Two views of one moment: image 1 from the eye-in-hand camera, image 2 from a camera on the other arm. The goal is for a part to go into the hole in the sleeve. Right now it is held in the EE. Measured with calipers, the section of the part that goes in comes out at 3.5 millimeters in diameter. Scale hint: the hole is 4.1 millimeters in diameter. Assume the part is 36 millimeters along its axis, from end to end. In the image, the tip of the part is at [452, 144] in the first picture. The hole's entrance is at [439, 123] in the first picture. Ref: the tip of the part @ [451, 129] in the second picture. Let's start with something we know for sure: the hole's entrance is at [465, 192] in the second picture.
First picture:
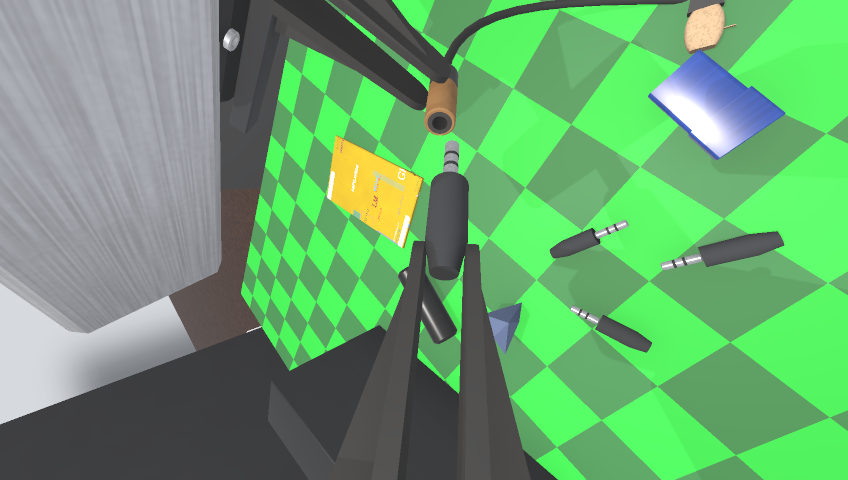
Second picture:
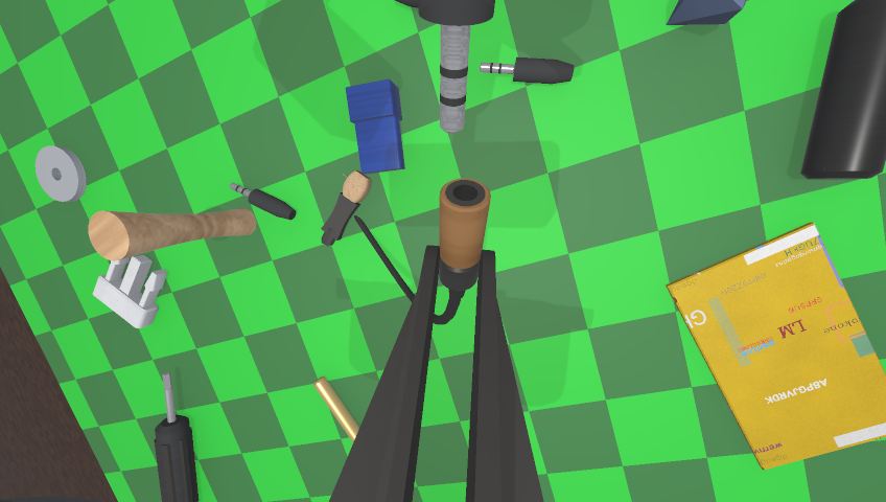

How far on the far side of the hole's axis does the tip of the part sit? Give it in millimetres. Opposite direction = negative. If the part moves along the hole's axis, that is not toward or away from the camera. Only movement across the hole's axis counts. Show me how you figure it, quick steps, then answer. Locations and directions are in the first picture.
The first picture: tip at [452, 144], hole at [439, 123]
The second picture: tip at [451, 129], hole at [465, 192]
Let g be the gap along the axis, d the offset away from the first picture's camera, and s the offset to the right in the first picture
s ≈ 3.7 mm
In the first picture it looks 4.6 mm out along the axis: 0.58 g + 0.82 d - 0.03 s = 4.6
In the second picture it looks -2.8 mm across the axis (right is positive): 0.83 d - 0.55 s = -2.8
Solving: g = 9.4 mm, d = -0.9 mm
So: -0.9

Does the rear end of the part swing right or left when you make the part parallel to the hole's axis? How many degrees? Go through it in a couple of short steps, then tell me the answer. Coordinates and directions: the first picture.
Tip at [452, 144]
30 mm back along its center line: [445, 245]
If it were straight, that would be at [445, 245]
The difference has a component of 0.0 px right
At about 5.11 px/mm, that's 0.0 / 5.11 = 0.0 mm
Its rear end leans asin(0.0 / 30) = 0° that way
So: 0 degrees

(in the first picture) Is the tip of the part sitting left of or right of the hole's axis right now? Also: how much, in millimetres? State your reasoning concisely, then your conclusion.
Tip at [452, 144], hole at [439, 123]
Gap along the axis ≈ 9.5 mm
Pushed straight in, it lands at [453, 121]
Its miss has a component of 13.8 px right
Scale that way ≈ 3.78 px/mm
Offset = 13.8 / 3.78 = 3.7 mm
So: 3.7 mm right

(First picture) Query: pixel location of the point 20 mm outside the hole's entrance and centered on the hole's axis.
[434, 176]

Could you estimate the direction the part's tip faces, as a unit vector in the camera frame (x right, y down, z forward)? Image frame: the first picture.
[0.09, -0.84, 0.54]

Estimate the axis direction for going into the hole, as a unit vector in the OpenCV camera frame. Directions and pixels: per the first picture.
[0.09, -0.84, 0.54]

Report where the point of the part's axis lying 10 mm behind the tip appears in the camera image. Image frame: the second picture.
[454, 52]

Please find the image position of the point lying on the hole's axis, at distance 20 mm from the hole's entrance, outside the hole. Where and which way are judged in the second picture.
[476, 57]

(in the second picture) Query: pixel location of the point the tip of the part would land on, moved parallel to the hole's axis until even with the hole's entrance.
[449, 181]
